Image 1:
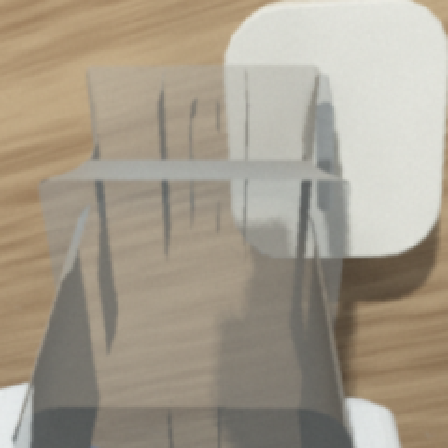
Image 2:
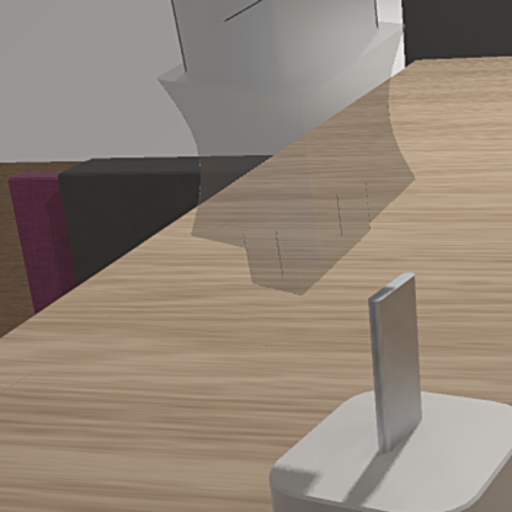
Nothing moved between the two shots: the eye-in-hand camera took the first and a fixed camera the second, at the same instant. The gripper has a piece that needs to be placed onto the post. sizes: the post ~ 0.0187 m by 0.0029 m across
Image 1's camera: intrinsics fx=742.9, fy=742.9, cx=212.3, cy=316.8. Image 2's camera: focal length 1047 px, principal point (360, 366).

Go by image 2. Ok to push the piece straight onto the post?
Not yet. Swing the piece's tail end 14 degrees away from the viewer, pivoting on its leading end. Turn it 4 degrees anticlockwise, as seen from its tail end. Move the piece 16.0 mm to the right and 11.7 mm toward the viewer. Then guide it straight on.
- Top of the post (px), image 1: (325, 158)
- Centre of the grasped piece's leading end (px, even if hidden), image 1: (206, 153)
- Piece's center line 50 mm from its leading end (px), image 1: (196, 352)
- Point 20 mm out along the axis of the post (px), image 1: (328, 191)
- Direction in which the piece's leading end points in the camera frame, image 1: [0.01, -0.62, 0.78]
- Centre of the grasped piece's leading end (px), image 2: (313, 256)
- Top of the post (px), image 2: (392, 286)
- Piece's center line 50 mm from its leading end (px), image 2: (280, 24)
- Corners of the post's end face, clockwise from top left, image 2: (365, 300), (403, 272), (416, 273), (379, 301)
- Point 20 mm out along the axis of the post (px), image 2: (386, 190)
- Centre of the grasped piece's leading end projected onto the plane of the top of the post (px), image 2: (314, 275)
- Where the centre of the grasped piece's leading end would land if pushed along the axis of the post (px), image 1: (209, 148)
